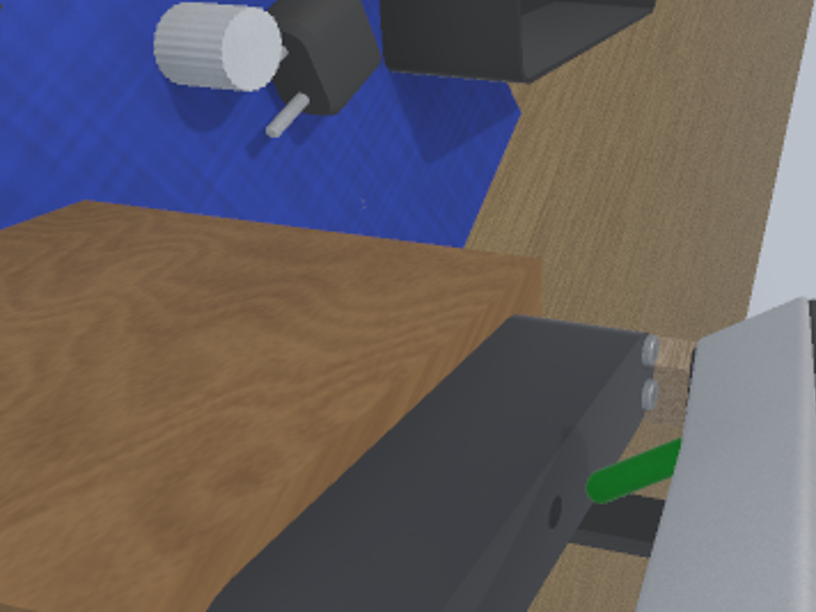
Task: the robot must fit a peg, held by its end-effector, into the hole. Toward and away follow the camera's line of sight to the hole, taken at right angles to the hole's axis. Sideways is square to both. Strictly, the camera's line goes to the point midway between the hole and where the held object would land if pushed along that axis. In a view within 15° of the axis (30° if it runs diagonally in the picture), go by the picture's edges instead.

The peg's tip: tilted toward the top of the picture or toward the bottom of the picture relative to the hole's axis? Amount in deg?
down, 26.1°
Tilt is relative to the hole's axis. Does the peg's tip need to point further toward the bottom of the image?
No
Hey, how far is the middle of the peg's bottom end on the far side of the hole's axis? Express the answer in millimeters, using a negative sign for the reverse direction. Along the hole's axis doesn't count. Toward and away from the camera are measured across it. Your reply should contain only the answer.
-3.6
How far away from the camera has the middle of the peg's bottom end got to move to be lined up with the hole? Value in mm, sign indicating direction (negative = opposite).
3.6
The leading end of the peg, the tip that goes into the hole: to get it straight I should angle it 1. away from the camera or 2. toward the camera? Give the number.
2
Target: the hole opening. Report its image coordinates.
(555, 512)
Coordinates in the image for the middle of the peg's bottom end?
(588, 491)
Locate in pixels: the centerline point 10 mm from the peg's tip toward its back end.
(641, 470)
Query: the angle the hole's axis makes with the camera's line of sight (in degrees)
70.8°
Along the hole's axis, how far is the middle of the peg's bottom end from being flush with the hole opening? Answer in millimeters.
6.0 mm
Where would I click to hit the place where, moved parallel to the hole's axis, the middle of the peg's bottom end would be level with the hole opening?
(554, 485)
